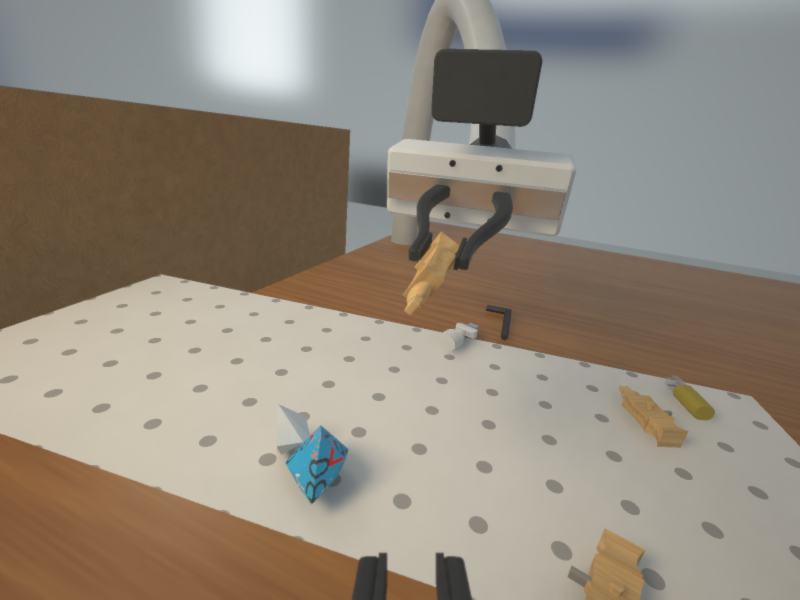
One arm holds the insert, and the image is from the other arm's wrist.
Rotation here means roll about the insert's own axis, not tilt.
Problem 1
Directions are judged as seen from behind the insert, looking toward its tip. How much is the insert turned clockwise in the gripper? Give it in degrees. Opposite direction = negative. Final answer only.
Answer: -30.8

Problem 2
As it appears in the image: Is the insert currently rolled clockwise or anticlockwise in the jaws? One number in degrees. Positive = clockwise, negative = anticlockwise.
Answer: 30.8

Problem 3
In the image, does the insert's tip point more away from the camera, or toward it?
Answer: Toward
